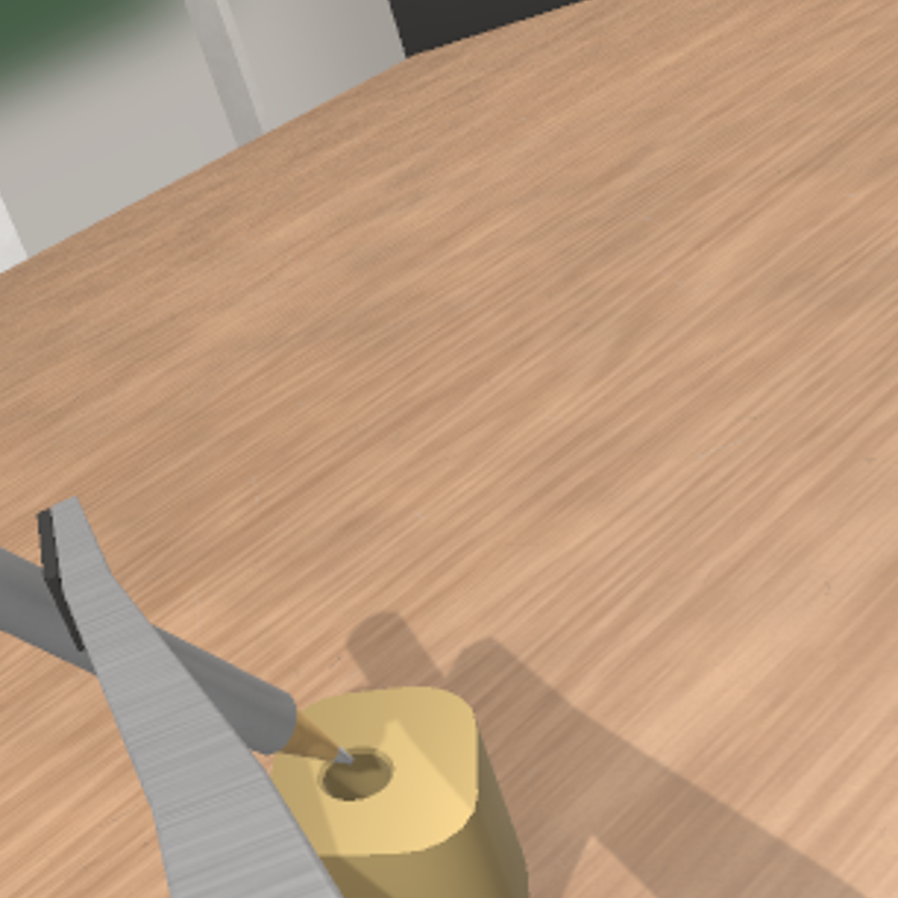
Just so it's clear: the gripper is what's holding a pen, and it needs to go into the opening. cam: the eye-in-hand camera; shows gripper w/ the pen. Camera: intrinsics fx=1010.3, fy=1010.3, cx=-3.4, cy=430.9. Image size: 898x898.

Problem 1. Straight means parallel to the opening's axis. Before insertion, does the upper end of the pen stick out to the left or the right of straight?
left
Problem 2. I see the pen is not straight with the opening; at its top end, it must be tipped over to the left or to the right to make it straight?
It must be tipped to the right.
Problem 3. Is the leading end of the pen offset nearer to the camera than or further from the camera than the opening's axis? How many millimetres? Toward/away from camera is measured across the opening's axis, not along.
Nearer, 0.9 mm
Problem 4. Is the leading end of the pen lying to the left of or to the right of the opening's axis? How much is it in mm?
Right, 0.1 mm
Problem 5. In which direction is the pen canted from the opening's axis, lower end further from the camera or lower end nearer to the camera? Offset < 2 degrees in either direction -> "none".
Further
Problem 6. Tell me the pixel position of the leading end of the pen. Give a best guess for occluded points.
(350, 760)
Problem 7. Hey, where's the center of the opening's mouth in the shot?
(355, 773)
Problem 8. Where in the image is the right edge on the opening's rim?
(388, 763)
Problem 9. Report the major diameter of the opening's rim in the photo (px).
68 px
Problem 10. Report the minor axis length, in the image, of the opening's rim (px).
46 px
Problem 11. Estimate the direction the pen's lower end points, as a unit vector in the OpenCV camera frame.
[0.83, 0.46, 0.32]
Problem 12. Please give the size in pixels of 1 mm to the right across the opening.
6.2
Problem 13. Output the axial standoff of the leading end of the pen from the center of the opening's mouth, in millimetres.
3.2 mm
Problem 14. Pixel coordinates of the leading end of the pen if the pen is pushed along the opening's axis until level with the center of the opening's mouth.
(357, 776)
